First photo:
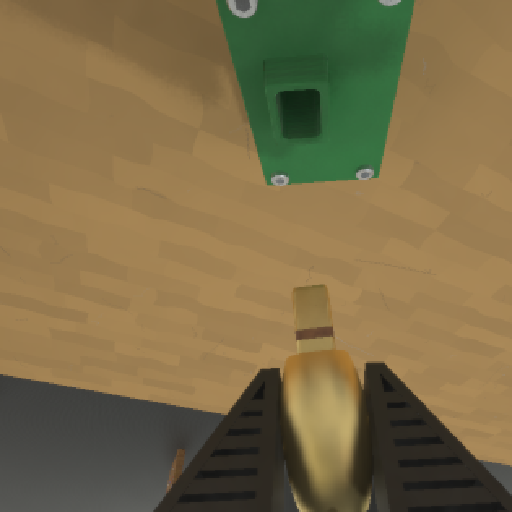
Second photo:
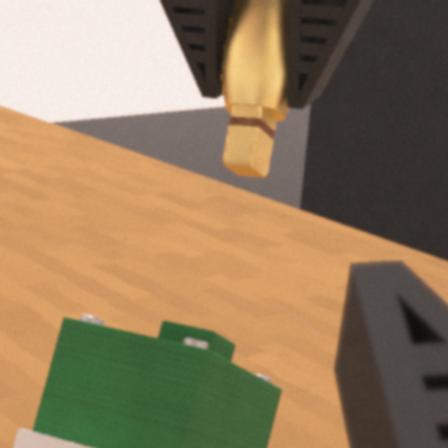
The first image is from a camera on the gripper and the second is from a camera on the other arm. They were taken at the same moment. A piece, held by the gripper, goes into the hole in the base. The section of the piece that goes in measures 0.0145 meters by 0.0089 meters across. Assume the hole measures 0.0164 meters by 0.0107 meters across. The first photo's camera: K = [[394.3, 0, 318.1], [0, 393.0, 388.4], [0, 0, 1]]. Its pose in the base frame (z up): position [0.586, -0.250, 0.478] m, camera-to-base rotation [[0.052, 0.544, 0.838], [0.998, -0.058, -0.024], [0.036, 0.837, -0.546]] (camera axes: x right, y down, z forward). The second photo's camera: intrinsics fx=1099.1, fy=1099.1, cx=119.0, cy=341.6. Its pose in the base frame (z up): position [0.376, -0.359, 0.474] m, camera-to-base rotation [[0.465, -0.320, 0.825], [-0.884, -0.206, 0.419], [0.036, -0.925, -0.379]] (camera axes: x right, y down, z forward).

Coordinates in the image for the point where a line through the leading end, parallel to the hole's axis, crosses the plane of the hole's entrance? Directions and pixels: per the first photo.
(300,123)

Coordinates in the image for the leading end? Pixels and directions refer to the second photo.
(244,171)

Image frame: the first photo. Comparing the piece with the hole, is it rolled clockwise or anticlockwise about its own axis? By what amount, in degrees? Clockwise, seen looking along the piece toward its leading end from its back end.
1 deg clockwise

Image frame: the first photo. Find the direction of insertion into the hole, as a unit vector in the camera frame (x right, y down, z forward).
[-0.06, -1.00, 0.07]

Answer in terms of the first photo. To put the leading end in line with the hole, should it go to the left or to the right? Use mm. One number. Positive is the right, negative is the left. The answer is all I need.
-0.1

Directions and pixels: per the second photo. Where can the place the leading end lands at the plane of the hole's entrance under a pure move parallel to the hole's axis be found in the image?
(201,333)

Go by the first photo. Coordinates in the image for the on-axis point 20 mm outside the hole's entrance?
(304,193)

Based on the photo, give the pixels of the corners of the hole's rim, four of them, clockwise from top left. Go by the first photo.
(274,94), (320,90), (321,138), (283,141)

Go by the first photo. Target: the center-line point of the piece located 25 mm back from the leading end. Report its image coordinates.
(321,393)

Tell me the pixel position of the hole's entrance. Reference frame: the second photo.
(199,332)

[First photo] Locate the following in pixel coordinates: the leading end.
(310,296)

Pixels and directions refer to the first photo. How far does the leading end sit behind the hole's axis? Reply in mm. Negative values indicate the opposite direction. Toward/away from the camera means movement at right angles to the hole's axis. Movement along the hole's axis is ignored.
1.7

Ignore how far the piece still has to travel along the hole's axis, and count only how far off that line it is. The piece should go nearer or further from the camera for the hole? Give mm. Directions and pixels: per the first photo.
Nearer, 1.7 mm.

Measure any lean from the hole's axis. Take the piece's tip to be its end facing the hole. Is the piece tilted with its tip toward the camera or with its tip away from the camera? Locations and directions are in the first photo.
It's tilted 5° with its tip away from the camera.

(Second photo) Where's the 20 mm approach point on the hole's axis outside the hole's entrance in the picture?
(218,261)

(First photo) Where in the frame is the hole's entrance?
(300,118)

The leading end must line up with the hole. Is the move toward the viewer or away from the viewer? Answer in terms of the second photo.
Toward

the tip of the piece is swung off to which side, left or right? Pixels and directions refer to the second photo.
right

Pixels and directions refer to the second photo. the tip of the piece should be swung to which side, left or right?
left
